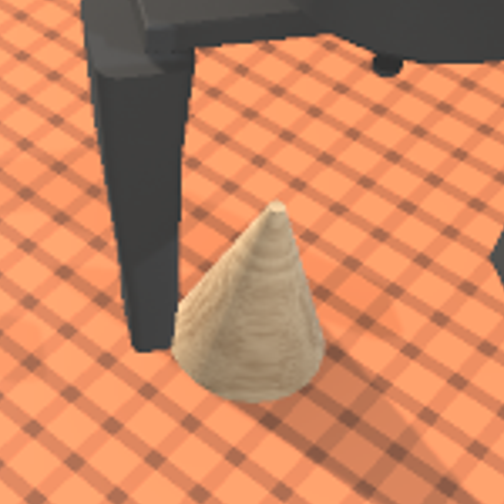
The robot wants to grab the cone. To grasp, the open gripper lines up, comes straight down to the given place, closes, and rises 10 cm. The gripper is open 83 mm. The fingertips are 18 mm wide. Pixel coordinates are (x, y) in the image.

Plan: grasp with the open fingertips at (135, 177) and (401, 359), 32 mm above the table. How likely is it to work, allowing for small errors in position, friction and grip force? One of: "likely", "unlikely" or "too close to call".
likely
